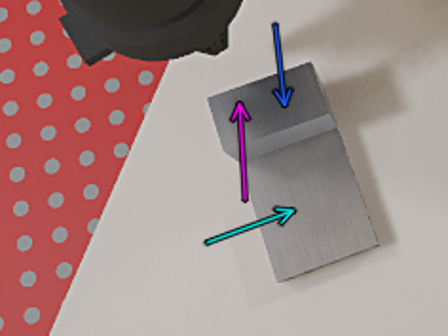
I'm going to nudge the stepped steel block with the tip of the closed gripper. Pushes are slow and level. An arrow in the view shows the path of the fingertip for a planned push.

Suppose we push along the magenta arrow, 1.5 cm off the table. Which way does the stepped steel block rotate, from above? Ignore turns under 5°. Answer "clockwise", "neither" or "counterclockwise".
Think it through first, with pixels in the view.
The push goes from [245, 200] to [239, 104].
In the view, it goes mostly up.
The center of mass is at [289, 150].
The push's line passes left of the center of mass.
Pushing up, left of the center of mass, turns it clockwise.
Answer: clockwise
